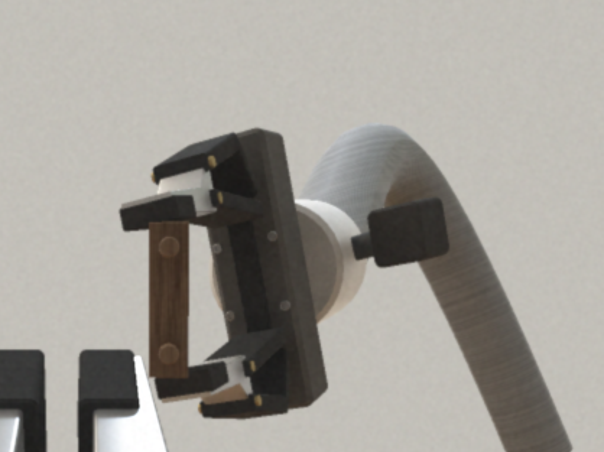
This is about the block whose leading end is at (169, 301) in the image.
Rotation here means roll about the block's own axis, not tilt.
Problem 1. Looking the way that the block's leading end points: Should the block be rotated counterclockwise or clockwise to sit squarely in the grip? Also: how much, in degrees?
Clockwise, 12°
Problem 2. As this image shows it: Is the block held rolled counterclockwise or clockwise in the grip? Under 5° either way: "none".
Clockwise
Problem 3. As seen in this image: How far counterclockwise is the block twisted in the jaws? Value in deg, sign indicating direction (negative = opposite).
-12
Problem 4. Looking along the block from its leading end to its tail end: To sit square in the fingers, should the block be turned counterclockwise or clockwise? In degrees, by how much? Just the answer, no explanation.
Counterclockwise, 12°
